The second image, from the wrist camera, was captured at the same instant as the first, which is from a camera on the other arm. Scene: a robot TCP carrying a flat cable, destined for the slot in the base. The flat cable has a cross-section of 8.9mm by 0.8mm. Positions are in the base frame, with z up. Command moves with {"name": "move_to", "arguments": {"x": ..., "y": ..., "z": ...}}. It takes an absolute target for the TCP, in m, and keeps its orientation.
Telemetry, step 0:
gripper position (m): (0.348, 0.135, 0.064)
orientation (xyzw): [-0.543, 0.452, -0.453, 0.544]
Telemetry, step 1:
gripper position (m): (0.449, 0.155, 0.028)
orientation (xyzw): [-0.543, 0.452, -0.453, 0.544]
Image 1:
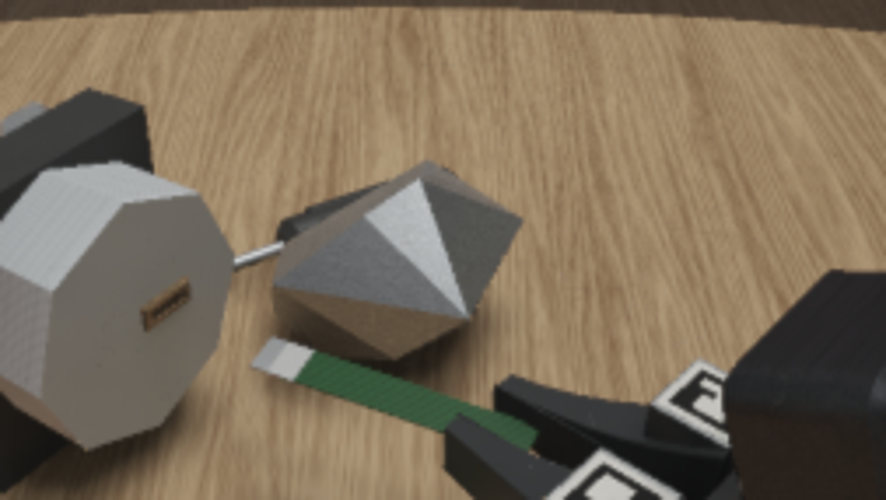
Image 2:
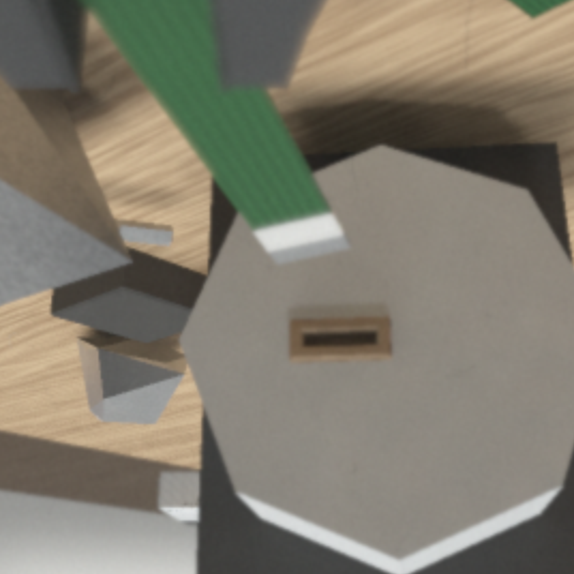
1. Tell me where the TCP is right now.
(0.449, 0.155, 0.028)
